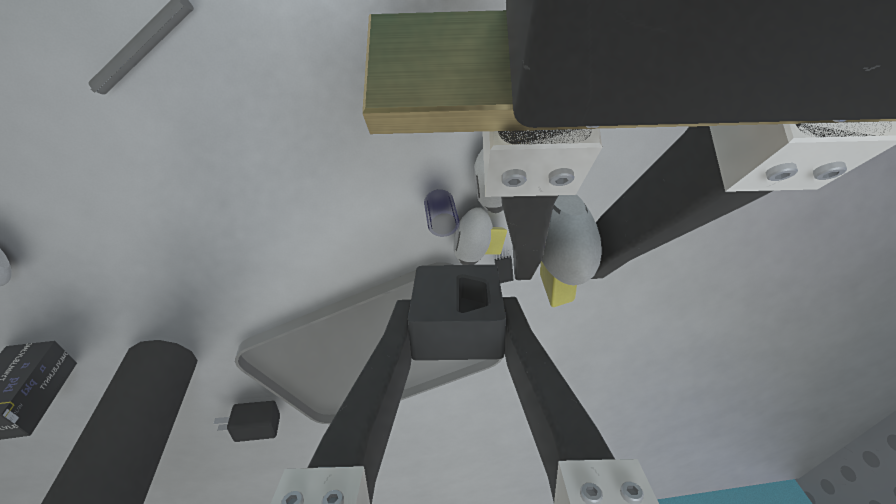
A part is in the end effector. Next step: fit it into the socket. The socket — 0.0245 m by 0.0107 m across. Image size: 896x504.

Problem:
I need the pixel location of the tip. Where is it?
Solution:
[557, 289]

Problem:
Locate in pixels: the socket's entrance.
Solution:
[473, 291]

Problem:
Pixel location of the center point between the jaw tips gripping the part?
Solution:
[557, 258]

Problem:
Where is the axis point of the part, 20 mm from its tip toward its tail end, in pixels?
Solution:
[562, 242]

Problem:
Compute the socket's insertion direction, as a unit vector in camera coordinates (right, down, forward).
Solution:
[0.02, 0.88, 0.47]

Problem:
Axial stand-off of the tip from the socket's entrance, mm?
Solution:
0 mm

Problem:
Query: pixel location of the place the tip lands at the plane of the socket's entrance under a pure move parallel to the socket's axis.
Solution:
[557, 290]

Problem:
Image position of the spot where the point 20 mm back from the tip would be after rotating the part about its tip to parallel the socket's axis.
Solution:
[562, 242]

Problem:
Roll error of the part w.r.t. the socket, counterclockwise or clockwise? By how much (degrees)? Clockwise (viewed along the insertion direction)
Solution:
0°

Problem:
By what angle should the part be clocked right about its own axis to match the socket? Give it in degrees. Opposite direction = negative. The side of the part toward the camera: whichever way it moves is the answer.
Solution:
0

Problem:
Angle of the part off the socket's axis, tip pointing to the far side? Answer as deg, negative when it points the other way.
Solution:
0

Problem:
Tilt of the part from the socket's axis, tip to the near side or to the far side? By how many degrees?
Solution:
0°
